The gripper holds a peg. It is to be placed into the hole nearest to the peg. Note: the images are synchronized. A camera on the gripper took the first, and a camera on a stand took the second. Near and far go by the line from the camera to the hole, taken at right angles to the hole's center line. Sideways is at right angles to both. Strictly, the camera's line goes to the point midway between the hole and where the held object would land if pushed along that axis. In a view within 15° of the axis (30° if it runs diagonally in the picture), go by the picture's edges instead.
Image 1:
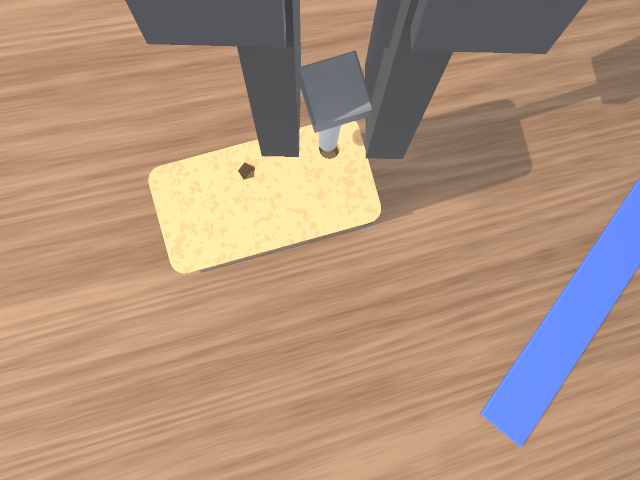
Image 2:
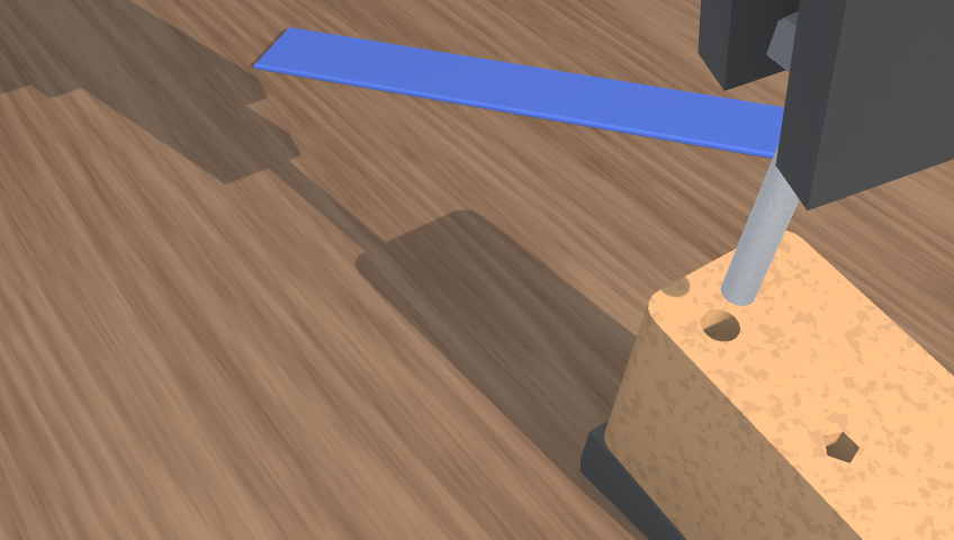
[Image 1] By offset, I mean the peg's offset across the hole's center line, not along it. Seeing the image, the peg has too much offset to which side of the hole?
The left
